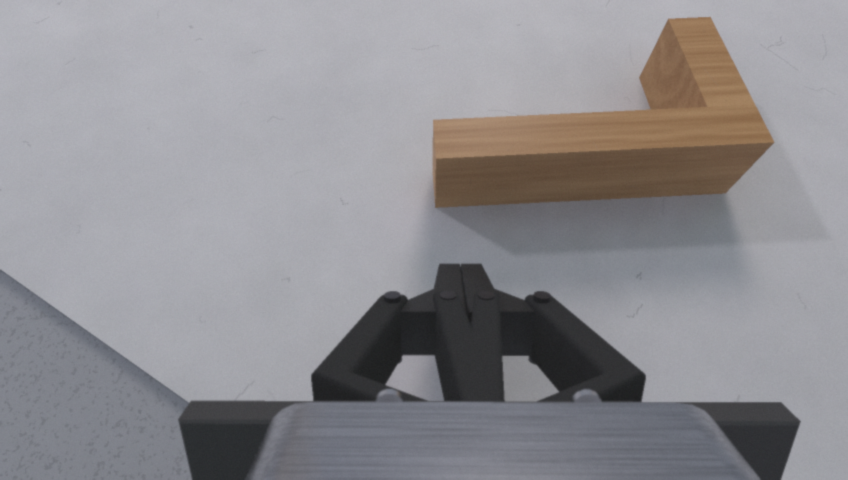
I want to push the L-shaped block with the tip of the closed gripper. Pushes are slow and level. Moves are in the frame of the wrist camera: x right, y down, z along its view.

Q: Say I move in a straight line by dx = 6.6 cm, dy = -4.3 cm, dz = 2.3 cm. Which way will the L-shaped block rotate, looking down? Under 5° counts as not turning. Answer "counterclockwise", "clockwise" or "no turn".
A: no turn
